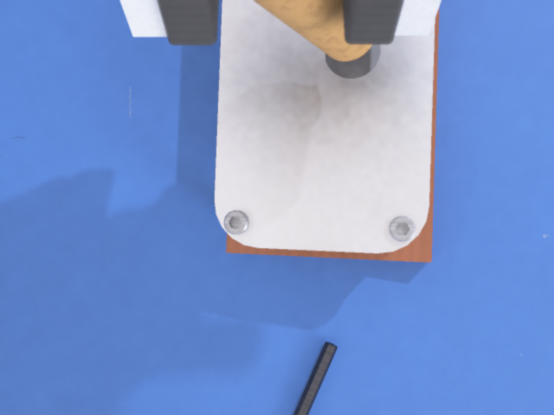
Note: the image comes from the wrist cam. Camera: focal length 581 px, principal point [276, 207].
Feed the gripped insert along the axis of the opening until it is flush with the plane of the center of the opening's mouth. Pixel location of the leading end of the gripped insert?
[352, 51]
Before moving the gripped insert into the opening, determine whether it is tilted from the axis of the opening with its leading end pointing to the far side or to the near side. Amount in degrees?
Near side, 5 deg
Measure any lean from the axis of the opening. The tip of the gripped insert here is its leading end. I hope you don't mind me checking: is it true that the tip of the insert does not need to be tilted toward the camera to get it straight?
Yes
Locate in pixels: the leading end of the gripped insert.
[349, 31]
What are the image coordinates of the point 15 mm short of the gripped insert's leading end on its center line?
[318, 4]
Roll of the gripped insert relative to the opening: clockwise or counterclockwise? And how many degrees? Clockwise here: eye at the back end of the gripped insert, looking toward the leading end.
Counterclockwise, 3 deg
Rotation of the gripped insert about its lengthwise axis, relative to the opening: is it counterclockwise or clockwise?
Counterclockwise
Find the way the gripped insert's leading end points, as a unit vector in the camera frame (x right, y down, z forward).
[0.47, 0.06, 0.88]
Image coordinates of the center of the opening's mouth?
[352, 50]
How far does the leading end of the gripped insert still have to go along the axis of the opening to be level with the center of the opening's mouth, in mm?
13 mm
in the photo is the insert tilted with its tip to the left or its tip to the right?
right
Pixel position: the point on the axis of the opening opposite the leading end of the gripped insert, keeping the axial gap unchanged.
[348, 30]
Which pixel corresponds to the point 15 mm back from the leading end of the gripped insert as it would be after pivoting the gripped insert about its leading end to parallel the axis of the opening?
[344, 3]
